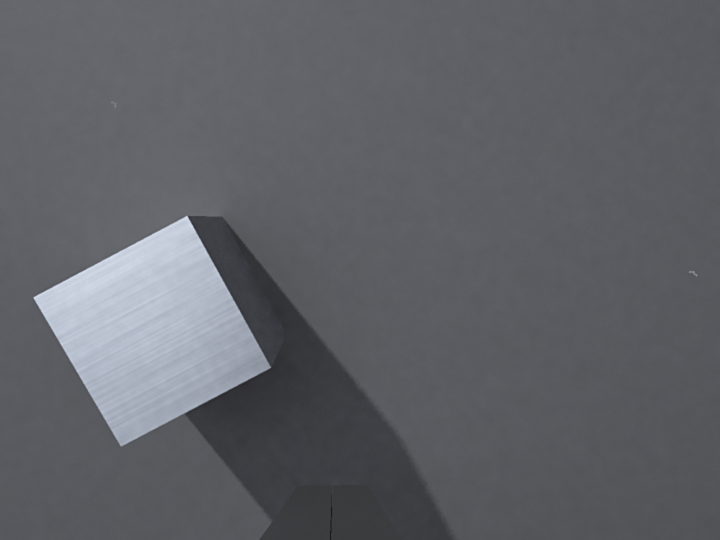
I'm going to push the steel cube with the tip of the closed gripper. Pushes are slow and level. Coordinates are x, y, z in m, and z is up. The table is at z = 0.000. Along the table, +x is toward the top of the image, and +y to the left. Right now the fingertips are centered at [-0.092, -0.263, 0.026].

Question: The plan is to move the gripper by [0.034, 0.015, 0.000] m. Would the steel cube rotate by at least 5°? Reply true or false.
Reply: true

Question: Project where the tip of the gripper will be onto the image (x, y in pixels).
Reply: [260, 333]

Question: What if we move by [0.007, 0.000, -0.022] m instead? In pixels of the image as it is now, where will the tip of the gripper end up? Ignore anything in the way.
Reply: [333, 423]

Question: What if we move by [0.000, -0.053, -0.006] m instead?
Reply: [571, 477]

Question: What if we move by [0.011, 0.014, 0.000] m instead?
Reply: [263, 445]

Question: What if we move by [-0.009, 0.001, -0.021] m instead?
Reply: [331, 487]
